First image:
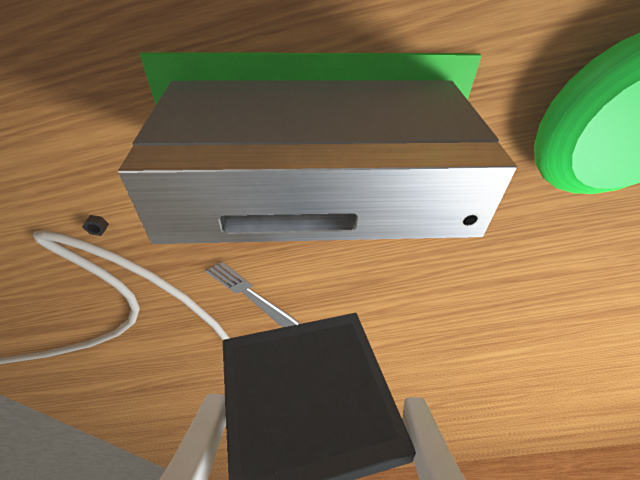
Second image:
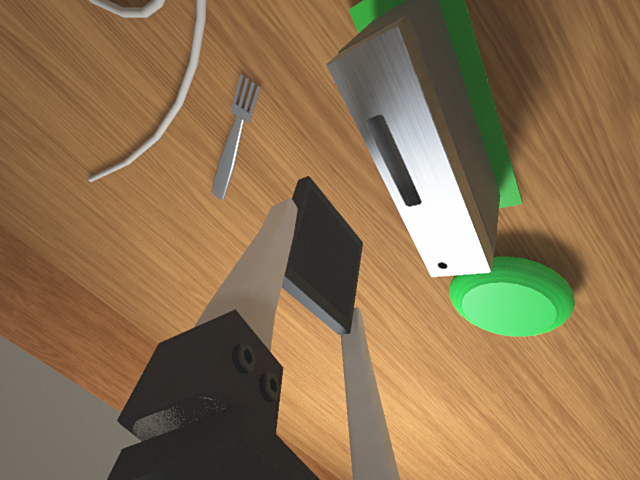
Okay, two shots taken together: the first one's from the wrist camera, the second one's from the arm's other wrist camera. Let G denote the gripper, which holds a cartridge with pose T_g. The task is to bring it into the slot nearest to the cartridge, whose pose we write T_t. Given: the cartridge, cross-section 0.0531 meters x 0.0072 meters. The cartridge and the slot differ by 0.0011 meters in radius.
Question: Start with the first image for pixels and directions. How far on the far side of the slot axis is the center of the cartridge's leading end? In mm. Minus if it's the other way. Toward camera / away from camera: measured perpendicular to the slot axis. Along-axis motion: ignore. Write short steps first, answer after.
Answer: The first image: leading end at (292, 330), slot at (289, 223)
The second image: leading end at (333, 213), slot at (395, 164)
Let g be the gap along the axis, d the offset away from the first image's camera, and s the offset to the right in the first image
s ≈ 1.8 mm
In the first image it looks 42.0 mm out along the axis: 0.68 g + 0.74 d - 0.01 s = 42.0
In the second image it looks -17.8 mm across the axis (right is positive): -0.74 d + 0.67 s = -17.8
Solving: g = 33.8 mm, d = 25.7 mm
So: +25.7
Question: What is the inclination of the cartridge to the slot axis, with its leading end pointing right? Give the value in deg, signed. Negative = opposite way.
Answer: -11
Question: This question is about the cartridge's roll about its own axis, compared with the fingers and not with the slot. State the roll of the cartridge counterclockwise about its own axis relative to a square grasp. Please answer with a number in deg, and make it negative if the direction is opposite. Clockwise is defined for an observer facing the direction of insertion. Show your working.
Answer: Across its leading end, its midline runs from (223, 344) to (356, 317)
Square in the fingers, that would run from (223, 344) to (356, 318)
So it's rolled about 1° counterclockwise
So: +1
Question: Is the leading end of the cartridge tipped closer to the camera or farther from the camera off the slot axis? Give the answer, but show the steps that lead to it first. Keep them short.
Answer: If it were straight, the cartridge would be seen about 60° from end-on
It's seen about 53° from end-on
Its rear end leans 60 - 53 = 7° closer to the camera, so its leading end points farther from the camera
So: farther
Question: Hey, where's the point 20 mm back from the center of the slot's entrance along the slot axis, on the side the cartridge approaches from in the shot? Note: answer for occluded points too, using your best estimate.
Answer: (288, 260)
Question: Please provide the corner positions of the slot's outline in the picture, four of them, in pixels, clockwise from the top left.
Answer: (218, 216), (357, 213), (355, 230), (223, 233)
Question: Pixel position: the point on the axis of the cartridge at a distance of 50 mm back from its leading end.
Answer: (325, 469)
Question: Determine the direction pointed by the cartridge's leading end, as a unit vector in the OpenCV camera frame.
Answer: [-0.25, -0.60, 0.76]
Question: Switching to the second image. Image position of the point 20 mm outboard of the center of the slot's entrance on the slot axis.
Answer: (385, 185)
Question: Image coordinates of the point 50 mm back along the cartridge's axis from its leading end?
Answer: (313, 299)
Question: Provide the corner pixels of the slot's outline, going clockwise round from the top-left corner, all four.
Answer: (365, 120), (381, 113), (422, 203), (406, 207)
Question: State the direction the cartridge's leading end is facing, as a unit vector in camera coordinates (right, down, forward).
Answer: [0.18, -0.77, 0.61]
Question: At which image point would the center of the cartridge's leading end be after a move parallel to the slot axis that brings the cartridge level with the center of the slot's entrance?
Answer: (354, 177)
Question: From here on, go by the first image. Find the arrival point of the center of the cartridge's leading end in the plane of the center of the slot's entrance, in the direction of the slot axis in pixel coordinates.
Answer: (292, 264)
